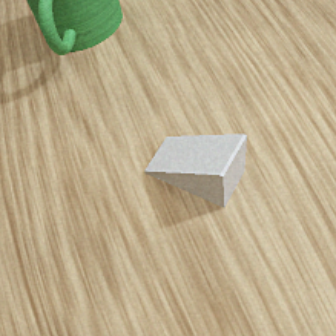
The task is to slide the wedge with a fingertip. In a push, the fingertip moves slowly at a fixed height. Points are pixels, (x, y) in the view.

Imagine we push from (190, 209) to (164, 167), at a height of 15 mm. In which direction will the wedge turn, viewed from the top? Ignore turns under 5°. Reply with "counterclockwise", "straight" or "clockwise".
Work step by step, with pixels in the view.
In the view, it goes mostly up.
The center of mass is at (204, 165).
The push's line passes left of the center of mass.
Pushing up, left of the center of mass, turns it clockwise.
Answer: clockwise
